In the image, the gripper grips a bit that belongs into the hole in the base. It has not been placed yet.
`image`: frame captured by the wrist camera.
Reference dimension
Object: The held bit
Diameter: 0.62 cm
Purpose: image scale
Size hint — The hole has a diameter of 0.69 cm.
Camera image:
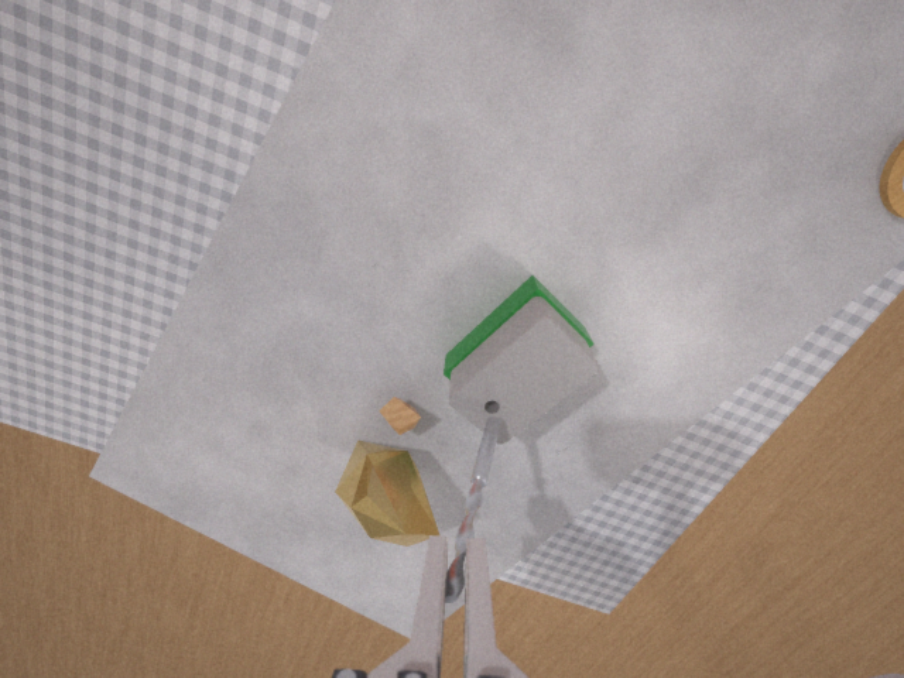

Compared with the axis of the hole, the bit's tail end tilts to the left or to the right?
left

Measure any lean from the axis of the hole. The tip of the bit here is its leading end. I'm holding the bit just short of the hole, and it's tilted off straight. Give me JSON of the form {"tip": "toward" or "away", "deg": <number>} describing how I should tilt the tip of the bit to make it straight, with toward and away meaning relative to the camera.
{"tip": "away", "deg": 5}

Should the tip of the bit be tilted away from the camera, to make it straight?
Yes

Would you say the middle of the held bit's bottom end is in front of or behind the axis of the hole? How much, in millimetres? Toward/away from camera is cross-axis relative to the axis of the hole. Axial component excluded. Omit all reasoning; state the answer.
behind, 3 mm

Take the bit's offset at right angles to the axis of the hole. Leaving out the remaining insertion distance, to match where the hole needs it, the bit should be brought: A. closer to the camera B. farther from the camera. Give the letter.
A
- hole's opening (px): (492, 407)
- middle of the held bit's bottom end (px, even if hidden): (493, 421)
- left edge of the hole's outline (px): (484, 407)
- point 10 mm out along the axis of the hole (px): (492, 420)
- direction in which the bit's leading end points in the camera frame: [0.24, -0.51, 0.82]
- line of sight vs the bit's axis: 43°
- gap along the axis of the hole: 6 mm
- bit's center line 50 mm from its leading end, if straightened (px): (499, 509)
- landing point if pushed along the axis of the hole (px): (493, 413)
